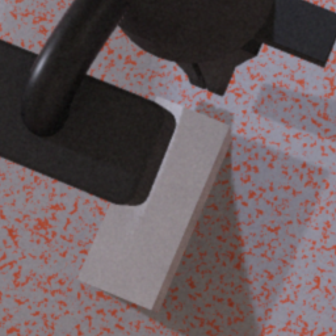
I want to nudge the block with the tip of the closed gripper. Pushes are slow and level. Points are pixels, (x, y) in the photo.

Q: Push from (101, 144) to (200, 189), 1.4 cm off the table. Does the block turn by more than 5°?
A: Yes.
